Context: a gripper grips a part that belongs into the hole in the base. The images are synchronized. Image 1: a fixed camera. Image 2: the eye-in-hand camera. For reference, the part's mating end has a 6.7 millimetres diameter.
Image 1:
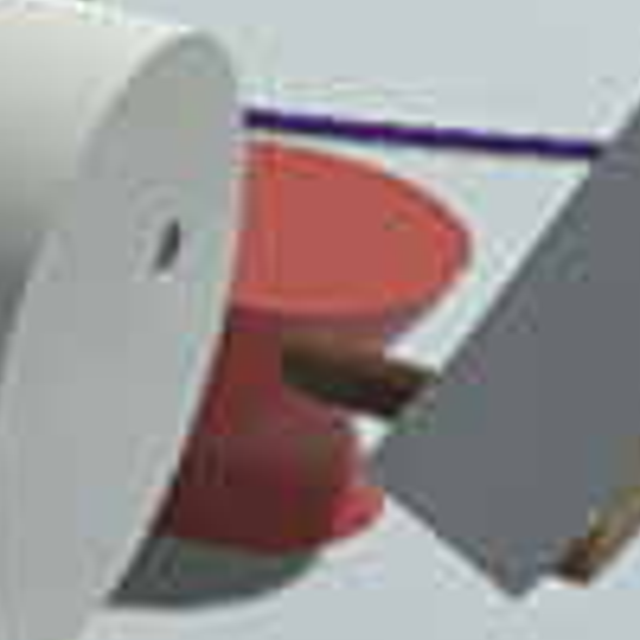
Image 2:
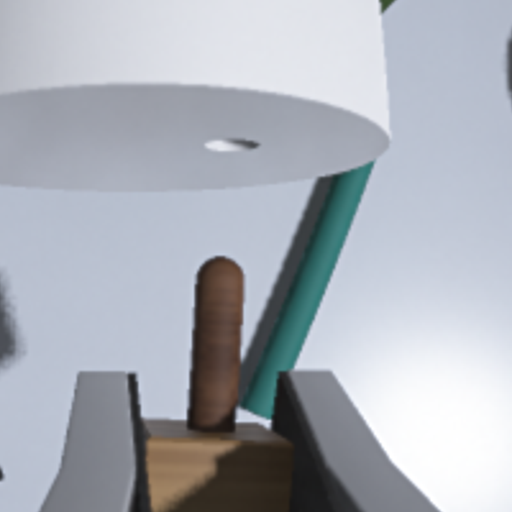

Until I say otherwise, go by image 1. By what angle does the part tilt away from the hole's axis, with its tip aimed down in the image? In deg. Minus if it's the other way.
-2
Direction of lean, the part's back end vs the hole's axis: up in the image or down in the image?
down
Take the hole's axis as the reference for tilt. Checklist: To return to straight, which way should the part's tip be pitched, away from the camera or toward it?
The tip should be pitched 3° toward the camera.
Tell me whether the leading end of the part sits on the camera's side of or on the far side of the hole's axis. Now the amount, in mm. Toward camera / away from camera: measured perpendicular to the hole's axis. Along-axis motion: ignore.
far side, 3 mm
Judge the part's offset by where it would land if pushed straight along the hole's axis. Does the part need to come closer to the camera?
Yes.
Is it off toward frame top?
No
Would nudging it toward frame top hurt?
No
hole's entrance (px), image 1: (168, 253)
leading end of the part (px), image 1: (281, 354)
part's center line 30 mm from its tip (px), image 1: (554, 443)
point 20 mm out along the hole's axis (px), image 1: (350, 305)
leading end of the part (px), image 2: (221, 256)
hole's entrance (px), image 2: (232, 145)
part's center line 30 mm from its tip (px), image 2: (206, 477)
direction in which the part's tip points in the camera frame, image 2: [0.06, -1.00, 0.00]
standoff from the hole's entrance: 14 mm
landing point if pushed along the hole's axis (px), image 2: (219, 156)
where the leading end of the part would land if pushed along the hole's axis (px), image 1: (157, 319)
